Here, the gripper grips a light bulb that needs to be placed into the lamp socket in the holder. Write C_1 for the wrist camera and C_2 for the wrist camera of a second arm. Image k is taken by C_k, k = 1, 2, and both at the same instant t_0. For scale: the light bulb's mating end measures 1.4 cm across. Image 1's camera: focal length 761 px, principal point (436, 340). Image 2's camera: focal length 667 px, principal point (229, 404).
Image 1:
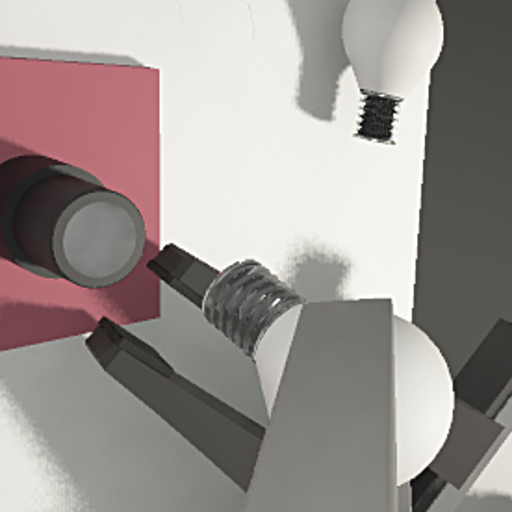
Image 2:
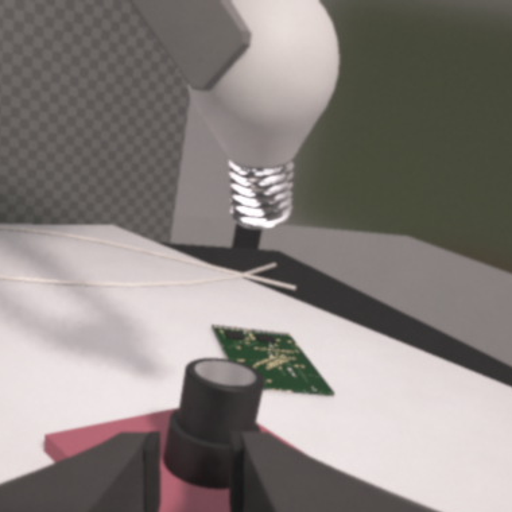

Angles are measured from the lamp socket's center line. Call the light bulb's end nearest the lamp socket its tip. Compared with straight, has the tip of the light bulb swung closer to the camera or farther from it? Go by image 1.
closer

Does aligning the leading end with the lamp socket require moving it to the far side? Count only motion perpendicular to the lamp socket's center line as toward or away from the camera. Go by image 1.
No

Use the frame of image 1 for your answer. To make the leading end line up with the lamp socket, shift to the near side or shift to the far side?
Near side
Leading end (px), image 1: (232, 289)
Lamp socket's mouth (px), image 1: (101, 240)
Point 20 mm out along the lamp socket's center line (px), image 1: (159, 265)
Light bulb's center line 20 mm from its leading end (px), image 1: (311, 357)
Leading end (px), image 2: (261, 216)
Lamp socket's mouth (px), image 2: (225, 372)
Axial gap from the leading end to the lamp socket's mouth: 39.3 mm
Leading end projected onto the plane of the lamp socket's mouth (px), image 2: (231, 374)
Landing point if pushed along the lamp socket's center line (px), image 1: (107, 236)
